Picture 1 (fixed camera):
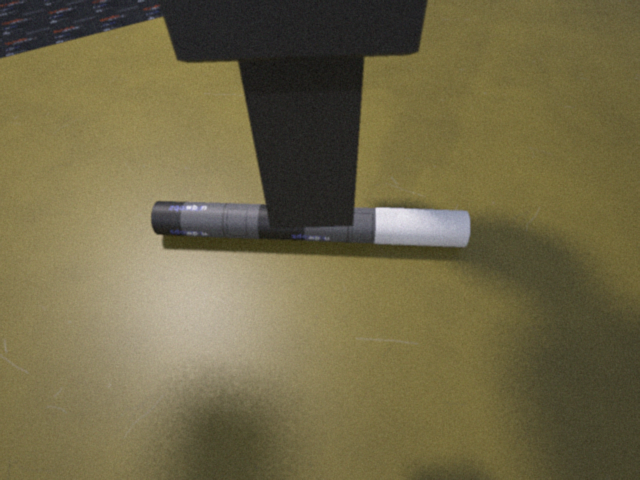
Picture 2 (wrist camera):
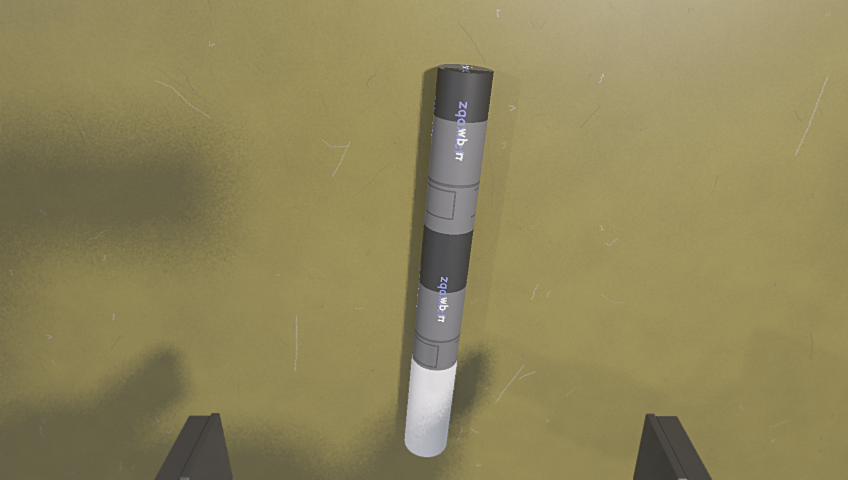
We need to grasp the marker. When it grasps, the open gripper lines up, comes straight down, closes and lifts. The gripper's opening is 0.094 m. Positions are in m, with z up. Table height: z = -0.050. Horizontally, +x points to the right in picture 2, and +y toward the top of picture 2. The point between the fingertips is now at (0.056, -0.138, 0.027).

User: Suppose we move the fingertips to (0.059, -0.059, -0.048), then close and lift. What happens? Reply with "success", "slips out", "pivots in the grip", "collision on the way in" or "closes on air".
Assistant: success

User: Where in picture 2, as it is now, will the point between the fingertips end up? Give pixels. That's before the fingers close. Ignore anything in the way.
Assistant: (444, 45)
